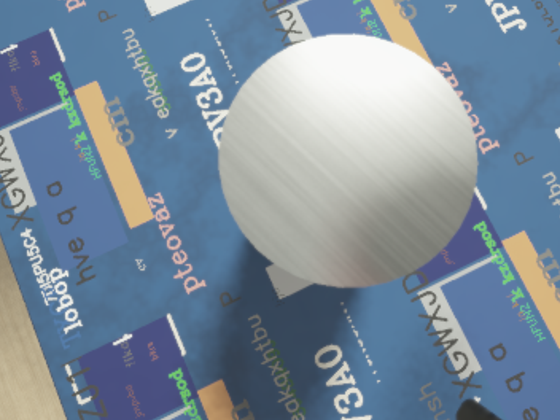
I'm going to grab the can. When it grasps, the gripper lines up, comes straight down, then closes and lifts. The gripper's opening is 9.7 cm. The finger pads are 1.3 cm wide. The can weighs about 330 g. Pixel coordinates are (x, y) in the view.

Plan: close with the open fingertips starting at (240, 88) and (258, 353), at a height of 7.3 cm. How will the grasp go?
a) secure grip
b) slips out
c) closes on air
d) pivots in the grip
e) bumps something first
b
